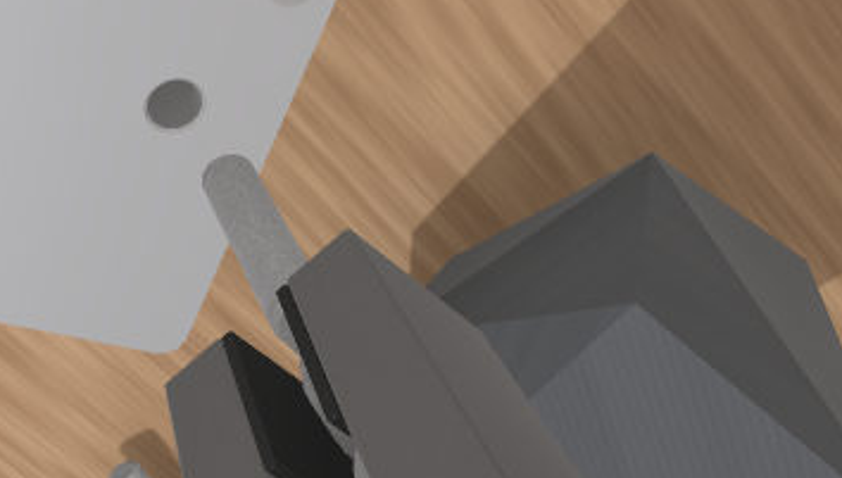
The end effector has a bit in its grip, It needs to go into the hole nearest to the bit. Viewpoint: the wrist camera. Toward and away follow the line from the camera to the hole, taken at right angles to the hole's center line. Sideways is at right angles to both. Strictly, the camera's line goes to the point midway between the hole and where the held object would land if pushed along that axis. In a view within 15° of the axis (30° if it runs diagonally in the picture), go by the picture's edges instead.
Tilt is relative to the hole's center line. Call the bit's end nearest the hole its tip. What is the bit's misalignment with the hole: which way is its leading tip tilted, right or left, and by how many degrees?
Left, 2 degrees
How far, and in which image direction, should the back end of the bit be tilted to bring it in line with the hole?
2° to the left
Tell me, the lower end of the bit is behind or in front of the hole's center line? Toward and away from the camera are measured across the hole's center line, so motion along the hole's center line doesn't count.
in front
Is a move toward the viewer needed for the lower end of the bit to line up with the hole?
no
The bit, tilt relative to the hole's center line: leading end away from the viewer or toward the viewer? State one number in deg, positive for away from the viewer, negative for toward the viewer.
1
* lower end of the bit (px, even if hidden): [227, 175]
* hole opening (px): [175, 106]
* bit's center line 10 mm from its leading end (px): [254, 226]
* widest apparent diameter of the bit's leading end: 44 px
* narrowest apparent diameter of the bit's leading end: 36 px
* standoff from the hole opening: 19.4 mm
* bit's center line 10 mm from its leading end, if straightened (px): [251, 229]
